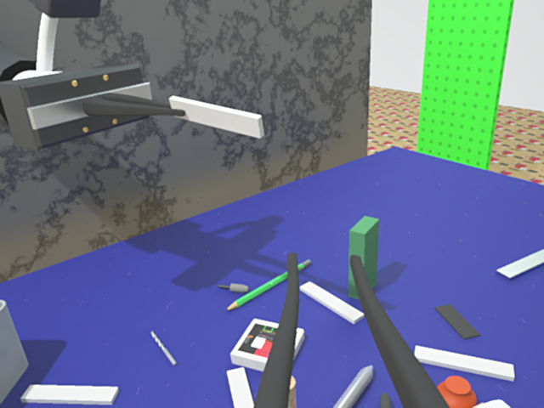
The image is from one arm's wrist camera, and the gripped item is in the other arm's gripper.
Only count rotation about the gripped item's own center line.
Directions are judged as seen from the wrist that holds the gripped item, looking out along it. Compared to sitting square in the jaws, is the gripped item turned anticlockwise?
no
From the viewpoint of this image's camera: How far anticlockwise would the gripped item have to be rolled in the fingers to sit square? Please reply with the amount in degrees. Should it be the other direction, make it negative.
-15
